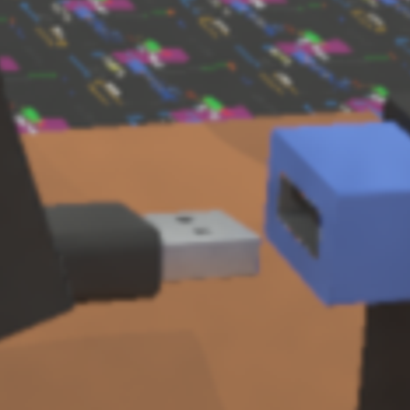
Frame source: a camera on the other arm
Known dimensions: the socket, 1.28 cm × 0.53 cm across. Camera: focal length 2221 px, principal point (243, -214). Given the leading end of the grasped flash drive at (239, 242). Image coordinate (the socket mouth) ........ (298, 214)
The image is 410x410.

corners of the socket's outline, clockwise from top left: (281, 172), (321, 214), (317, 259), (277, 215)
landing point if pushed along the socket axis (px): (293, 238)
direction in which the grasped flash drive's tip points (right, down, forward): [0.92, 0.02, 0.38]
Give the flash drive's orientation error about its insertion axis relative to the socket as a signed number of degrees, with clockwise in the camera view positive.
-8°
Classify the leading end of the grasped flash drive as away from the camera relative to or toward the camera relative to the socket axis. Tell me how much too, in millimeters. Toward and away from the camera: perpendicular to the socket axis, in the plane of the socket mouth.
away, 2.3 mm
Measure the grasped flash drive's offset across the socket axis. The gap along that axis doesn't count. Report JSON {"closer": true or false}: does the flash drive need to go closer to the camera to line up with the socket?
{"closer": true}
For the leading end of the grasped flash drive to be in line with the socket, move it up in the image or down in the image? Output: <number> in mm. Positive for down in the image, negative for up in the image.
-2.6
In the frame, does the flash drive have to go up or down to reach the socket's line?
It has to go up in the frame.
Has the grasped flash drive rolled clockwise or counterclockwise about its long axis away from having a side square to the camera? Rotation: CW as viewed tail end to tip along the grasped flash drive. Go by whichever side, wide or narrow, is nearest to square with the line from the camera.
clockwise
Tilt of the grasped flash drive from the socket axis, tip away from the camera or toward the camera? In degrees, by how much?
away, 3 deg
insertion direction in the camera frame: [0.94, 0.00, 0.34]
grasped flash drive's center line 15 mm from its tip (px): (113, 250)
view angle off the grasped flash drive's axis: 68 deg
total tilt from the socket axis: 3 deg
